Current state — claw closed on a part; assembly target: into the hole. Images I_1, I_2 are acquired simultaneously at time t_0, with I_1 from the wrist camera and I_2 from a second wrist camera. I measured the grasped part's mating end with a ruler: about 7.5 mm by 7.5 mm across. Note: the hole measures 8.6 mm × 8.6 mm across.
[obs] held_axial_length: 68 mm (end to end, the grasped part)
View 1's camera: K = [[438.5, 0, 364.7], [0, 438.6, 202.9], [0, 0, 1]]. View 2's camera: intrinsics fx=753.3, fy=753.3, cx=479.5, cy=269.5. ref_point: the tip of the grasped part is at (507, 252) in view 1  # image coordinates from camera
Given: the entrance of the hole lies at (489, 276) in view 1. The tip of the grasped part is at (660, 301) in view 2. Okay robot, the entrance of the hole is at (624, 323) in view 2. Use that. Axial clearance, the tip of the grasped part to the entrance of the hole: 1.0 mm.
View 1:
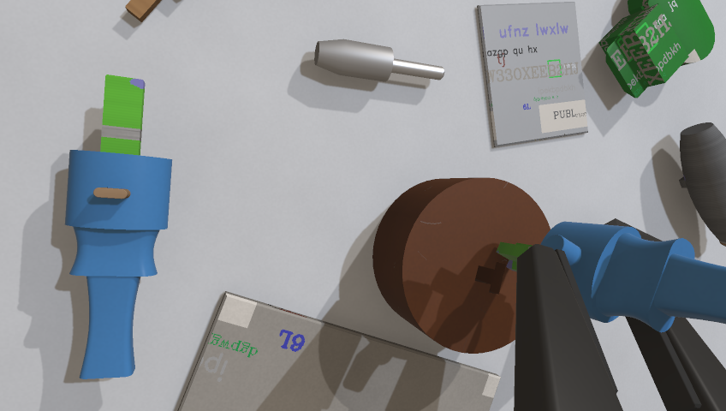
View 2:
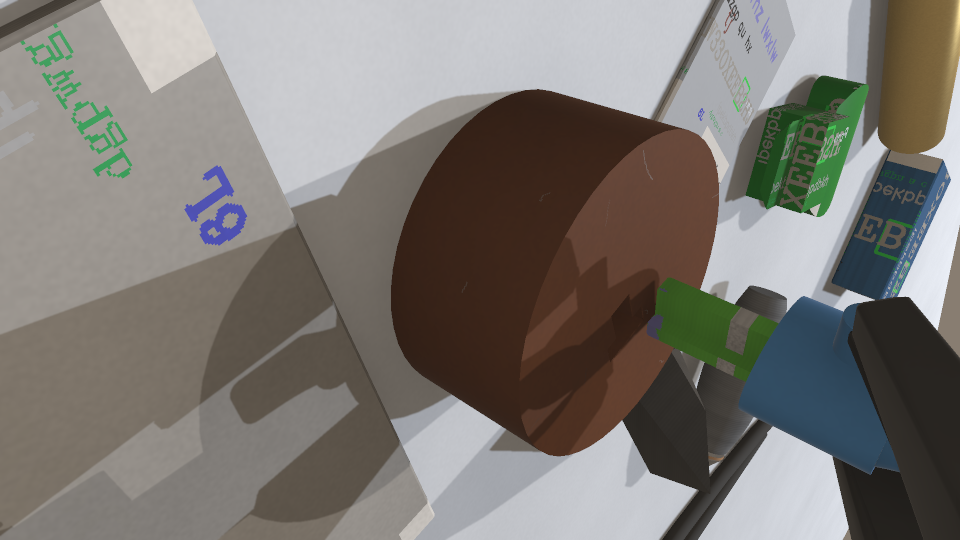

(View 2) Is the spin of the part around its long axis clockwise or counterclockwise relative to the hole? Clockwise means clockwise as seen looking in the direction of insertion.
clockwise

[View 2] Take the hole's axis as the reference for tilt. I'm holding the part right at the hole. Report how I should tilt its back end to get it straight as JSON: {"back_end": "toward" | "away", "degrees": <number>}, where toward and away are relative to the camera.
{"back_end": "toward", "degrees": 4}

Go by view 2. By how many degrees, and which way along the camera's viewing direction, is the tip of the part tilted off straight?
4° toward the camera

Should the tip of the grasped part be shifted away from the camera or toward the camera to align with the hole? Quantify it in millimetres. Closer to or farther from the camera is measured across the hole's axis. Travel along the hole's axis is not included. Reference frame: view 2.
toward, 6 mm

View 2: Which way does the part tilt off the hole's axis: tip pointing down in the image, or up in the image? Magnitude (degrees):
0°
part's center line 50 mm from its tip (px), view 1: (705, 291)
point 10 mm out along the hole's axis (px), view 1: (512, 284)
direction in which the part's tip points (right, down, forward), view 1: [-0.38, -0.03, 0.93]
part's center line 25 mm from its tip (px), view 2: (833, 378)
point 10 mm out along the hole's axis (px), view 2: (687, 353)
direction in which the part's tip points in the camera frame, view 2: [-0.77, -0.38, 0.52]
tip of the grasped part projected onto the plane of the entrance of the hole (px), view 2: (654, 298)
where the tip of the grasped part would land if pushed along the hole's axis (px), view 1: (505, 252)

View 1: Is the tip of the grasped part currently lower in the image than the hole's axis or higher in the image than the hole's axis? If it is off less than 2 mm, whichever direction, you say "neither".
higher

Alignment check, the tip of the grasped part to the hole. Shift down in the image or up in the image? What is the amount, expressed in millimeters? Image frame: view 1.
down, 8 mm

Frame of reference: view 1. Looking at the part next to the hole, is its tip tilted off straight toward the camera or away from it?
Its tip is tilted off toward the camera.
